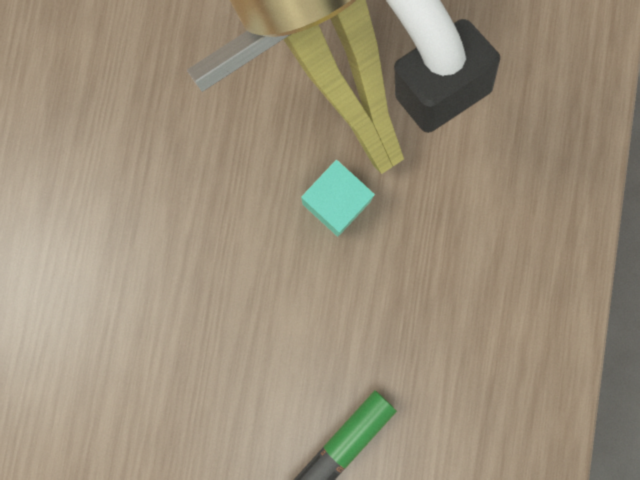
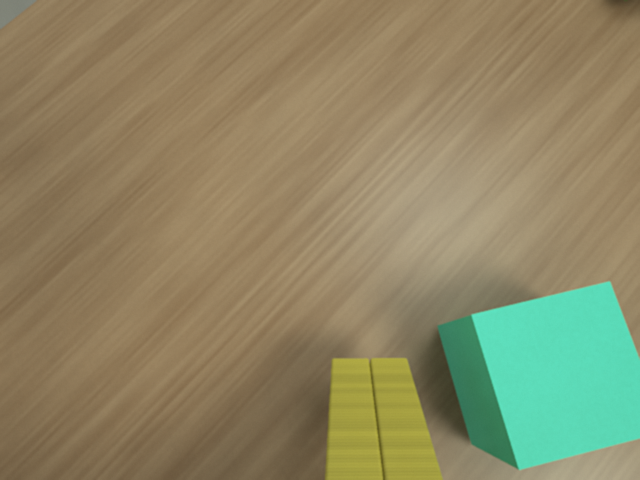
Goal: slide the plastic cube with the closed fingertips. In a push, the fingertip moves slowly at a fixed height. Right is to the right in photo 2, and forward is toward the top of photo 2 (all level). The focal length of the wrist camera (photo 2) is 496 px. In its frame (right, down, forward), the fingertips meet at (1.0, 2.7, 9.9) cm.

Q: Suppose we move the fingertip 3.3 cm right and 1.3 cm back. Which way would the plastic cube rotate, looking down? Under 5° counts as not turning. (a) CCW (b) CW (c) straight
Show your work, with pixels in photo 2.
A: The push goes from (368, 376) to (542, 447).
In photo 2, it goes mostly right.
The center of mass is at (534, 370).
The push's line passes below the center of mass.
Pushing right, below the center of mass, turns it counterclockwise.
Answer: a

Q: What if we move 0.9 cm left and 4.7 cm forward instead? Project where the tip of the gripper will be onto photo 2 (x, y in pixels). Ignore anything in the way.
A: (323, 158)

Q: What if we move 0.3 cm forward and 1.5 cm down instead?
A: (361, 361)
